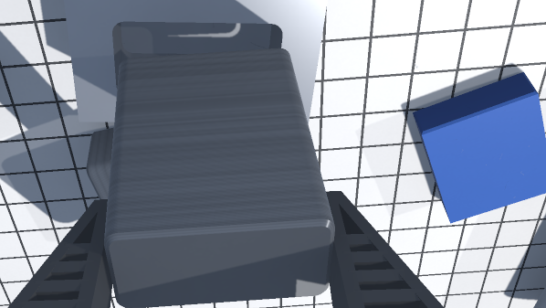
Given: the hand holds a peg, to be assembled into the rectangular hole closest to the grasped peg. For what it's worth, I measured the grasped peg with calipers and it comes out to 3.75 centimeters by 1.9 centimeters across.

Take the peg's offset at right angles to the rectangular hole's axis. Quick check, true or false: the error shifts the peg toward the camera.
False
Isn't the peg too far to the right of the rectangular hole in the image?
Yes
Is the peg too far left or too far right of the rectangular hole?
right
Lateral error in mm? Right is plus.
1.9 mm
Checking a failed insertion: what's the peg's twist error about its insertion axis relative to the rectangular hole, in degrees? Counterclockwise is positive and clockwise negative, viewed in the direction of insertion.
4°
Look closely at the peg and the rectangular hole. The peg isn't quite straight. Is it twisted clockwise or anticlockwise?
anticlockwise
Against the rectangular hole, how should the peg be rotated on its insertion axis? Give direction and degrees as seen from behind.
Clockwise 4°
